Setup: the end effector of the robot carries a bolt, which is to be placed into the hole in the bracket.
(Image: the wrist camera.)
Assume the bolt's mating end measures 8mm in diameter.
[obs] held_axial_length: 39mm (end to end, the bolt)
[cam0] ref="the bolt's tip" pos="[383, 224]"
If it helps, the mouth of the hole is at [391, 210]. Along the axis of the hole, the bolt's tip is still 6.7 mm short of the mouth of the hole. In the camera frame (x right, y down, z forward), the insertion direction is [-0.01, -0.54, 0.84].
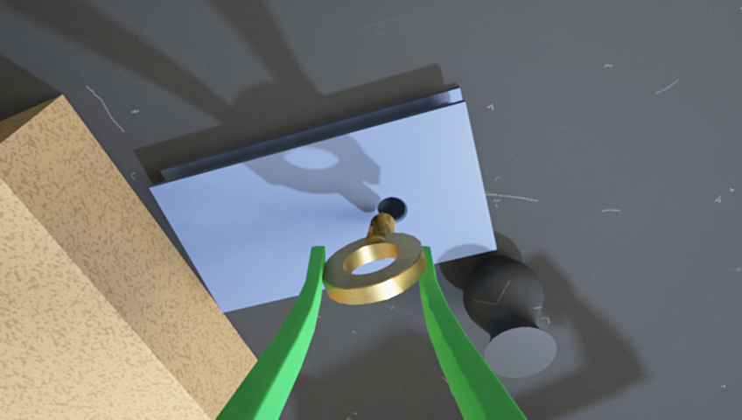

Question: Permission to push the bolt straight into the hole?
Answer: Not yet. Swing the bolt's rear end 7° to the right and 8° away from the viewer, pivoting on its leading end. Shift the bolt 3 mm to the right and 1 mm toward the viewer. Then push it straight in.
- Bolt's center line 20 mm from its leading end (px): [375, 256]
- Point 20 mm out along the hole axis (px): [394, 247]
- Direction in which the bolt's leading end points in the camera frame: [0.12, -0.42, 0.90]
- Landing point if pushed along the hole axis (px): [382, 212]
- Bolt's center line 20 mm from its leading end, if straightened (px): [384, 264]
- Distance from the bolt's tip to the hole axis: 3 mm
